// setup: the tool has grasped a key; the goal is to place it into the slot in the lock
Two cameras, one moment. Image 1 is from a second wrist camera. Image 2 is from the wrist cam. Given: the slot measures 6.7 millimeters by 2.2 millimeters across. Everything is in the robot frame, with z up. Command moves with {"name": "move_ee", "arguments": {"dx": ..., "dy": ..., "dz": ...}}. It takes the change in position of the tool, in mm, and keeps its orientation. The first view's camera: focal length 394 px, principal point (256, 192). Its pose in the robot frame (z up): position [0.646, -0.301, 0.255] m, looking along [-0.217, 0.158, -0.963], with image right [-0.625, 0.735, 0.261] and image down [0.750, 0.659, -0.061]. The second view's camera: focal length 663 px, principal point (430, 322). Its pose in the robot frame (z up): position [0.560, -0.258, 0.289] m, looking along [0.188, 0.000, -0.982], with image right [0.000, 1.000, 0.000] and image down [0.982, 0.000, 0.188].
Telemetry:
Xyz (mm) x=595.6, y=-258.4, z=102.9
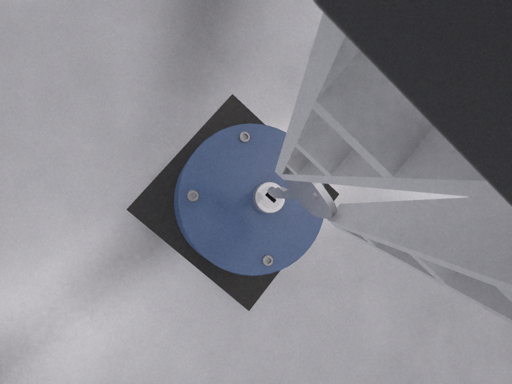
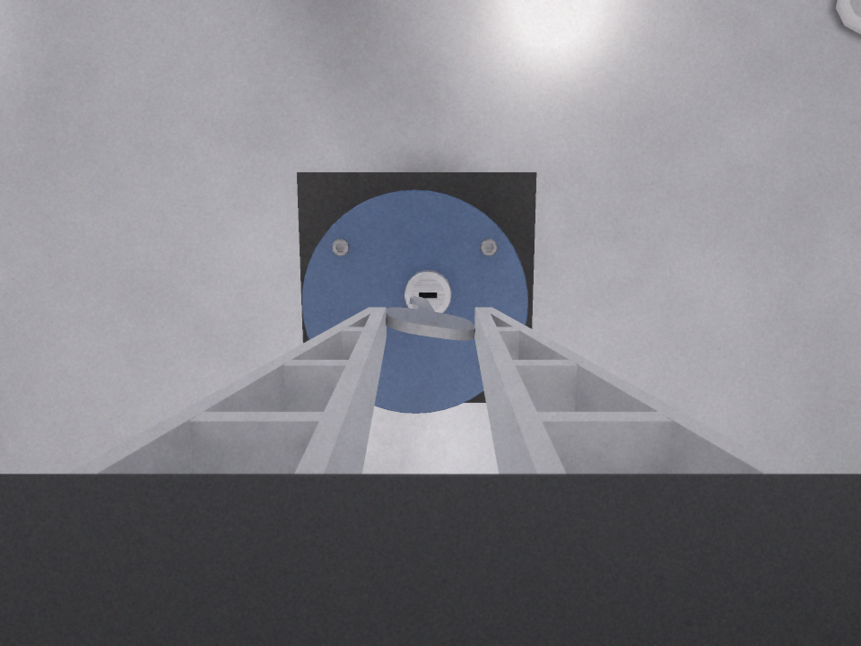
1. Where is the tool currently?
x=595.6, y=-258.4, z=102.9
